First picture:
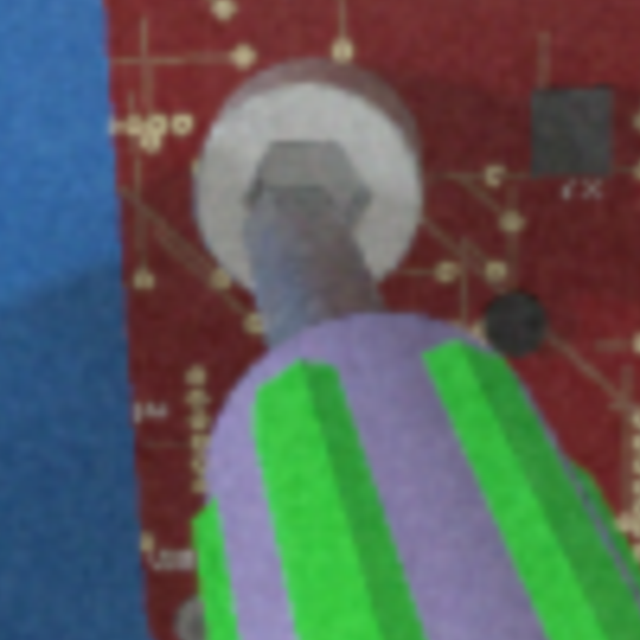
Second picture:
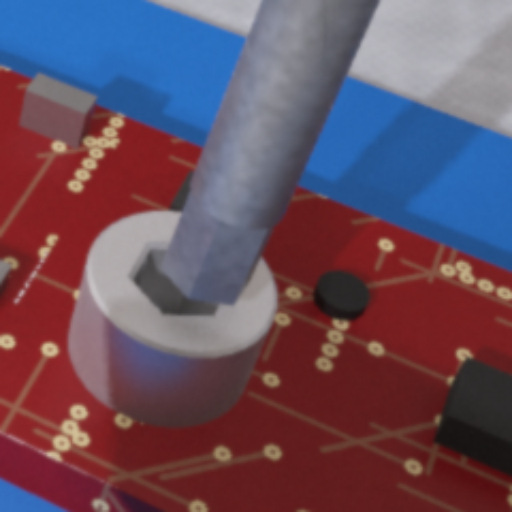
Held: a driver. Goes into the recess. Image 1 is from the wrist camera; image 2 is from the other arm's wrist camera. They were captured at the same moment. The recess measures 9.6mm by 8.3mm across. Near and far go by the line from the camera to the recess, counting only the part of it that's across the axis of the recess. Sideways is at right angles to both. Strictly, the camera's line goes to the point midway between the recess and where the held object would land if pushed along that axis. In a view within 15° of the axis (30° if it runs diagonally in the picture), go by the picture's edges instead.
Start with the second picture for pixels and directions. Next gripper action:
Swing the driver's back end 3 degrees left and 9 degrees to the near side, pivoting on its tip. Roll it 4 degrees counterclockwise, as seen from its back end. Shift the driver 1.8 mm left and 1.2 mm to the far side. Then guide it straight in.
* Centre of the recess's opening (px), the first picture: (306, 198)
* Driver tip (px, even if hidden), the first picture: (293, 228)
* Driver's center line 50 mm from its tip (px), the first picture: (371, 461)
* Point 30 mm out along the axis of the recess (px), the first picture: (282, 304)
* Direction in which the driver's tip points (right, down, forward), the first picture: [0.00, -0.37, 0.93]
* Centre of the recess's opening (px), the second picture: (182, 278)
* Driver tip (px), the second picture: (203, 278)
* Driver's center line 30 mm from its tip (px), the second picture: (316, 10)
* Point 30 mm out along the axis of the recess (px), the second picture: (263, 37)
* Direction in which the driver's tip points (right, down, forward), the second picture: [-0.18, 0.78, 0.60]
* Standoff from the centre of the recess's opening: 2.1 mm
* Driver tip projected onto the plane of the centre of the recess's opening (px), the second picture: (198, 293)
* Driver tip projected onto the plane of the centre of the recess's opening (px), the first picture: (294, 222)

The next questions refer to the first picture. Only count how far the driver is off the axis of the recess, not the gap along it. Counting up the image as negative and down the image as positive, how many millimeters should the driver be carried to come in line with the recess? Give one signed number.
-2.0 mm

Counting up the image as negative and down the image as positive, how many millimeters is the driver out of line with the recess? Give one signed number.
+2.0 mm
